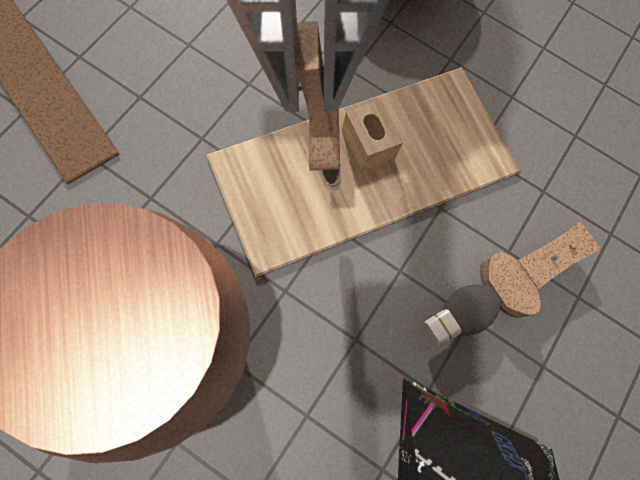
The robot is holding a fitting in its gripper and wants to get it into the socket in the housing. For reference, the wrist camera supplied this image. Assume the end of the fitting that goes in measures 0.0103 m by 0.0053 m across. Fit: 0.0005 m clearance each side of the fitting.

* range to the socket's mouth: 19.7 cm
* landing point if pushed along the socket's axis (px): (333, 179)
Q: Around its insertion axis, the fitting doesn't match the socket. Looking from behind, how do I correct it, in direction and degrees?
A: Counter-clockwise by 22°
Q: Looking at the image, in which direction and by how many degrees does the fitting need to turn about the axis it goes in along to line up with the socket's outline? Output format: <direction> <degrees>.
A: counterclockwise 22
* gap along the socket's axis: 1 mm
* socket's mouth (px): (374, 126)
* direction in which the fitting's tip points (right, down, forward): [0.11, 0.28, 0.95]
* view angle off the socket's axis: 31°
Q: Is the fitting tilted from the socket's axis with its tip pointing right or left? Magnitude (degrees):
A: right, 10°
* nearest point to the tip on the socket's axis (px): (375, 125)
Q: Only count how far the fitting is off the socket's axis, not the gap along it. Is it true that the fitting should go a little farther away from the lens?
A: Yes
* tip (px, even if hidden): (334, 178)
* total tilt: 11°
